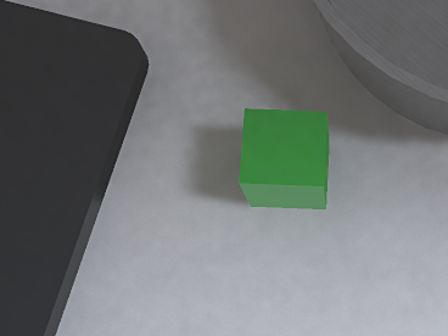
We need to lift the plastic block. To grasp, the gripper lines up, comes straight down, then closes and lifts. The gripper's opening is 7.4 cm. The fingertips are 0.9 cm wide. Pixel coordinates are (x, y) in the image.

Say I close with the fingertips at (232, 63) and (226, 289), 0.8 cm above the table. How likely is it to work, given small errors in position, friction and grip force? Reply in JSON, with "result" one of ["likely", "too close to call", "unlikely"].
{"result": "unlikely"}
